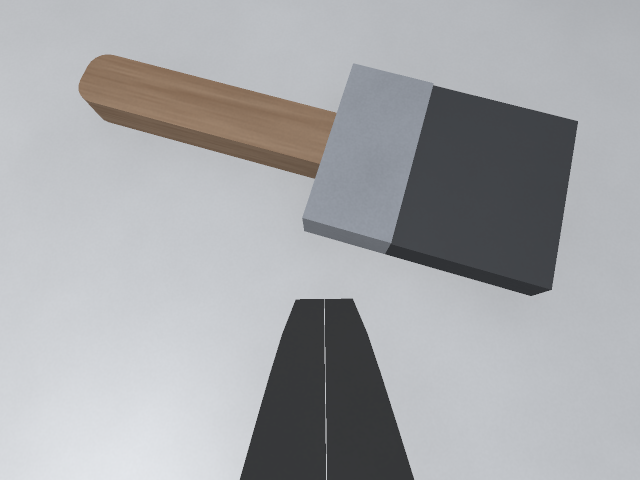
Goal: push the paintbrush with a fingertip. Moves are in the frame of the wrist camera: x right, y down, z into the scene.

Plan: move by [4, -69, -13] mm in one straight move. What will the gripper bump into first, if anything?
Nothing

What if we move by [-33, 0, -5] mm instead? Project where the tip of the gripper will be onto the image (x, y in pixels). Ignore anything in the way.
[199, 319]

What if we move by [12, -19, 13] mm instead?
[363, 245]

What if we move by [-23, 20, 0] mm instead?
[242, 388]
